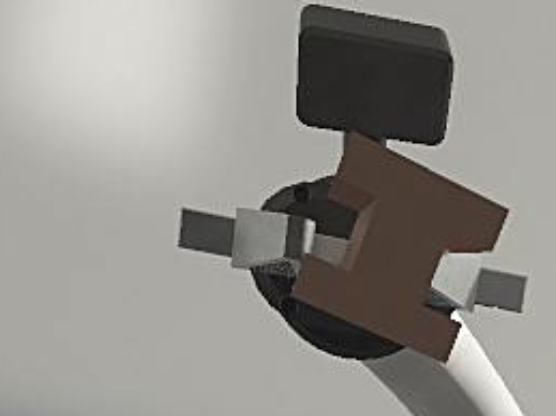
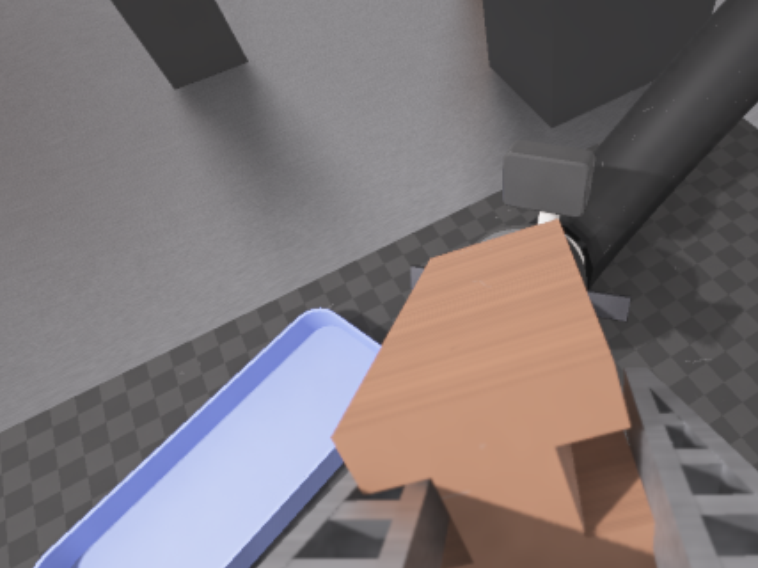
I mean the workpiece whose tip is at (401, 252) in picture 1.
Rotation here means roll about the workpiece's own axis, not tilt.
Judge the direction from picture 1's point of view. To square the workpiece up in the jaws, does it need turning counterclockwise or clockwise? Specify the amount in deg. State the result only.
Counterclockwise, 14°
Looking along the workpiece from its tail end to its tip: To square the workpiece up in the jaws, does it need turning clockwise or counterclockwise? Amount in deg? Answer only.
Clockwise, 14°
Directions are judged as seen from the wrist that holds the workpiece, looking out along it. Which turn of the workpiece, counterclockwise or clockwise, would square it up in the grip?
Clockwise
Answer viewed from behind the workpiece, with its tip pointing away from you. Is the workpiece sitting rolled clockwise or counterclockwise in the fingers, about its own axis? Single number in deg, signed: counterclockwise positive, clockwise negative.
14
